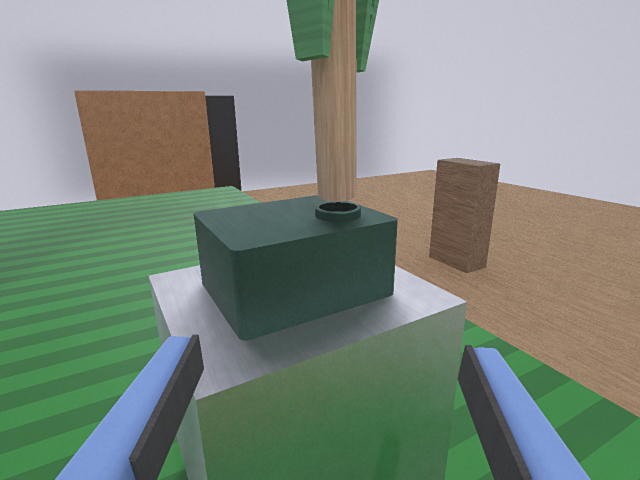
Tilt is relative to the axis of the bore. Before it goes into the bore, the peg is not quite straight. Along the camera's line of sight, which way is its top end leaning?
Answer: Toward the camera
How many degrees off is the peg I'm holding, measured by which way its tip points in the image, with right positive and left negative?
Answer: 2°
